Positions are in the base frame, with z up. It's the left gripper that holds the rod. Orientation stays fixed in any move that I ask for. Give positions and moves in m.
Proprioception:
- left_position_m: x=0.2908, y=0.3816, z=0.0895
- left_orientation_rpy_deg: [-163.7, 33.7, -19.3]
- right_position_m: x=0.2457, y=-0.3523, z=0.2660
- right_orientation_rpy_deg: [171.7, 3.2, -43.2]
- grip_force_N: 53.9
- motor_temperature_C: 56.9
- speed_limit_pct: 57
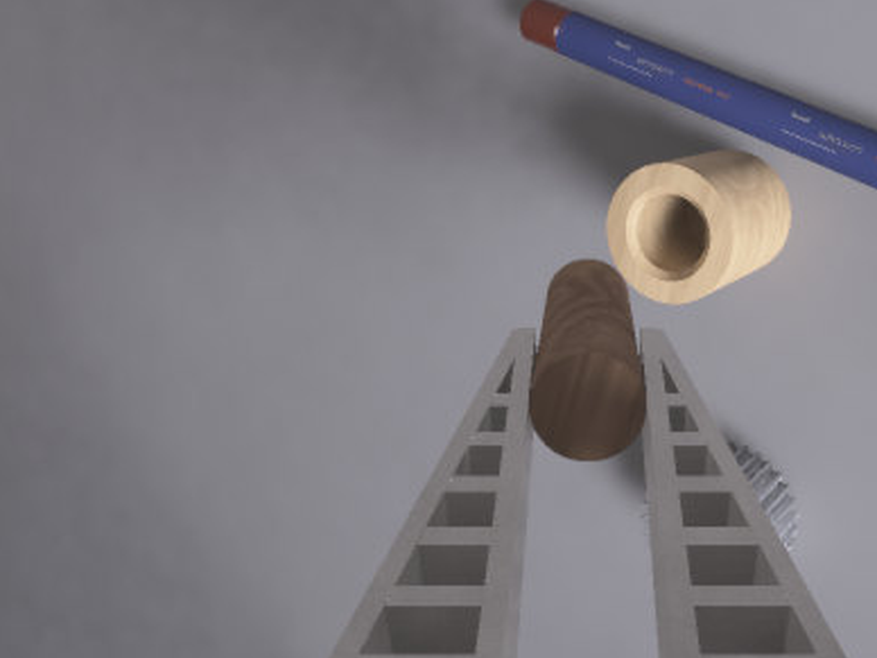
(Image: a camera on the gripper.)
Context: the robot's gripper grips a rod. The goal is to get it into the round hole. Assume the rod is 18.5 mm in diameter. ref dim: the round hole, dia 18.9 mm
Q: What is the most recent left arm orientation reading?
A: [-163.7, 33.7, -19.3]
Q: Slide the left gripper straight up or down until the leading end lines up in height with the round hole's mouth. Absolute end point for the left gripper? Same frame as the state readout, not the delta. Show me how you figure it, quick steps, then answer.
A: Now at x=0.2908, y=0.3816, z=0.0895
Move by x=0.0000, y=0.0000, z=-0.0202
x: 0.2908 + 0.0000 = 0.2908
y: 0.3816 + 0.0000 = 0.3816
z: 0.0895 - 0.0202 = 0.0693
Answer: x=0.2908, y=0.3816, z=0.0693
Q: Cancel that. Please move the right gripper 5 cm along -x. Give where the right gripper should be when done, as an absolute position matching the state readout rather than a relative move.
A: x=0.1957, y=-0.3523, z=0.2660
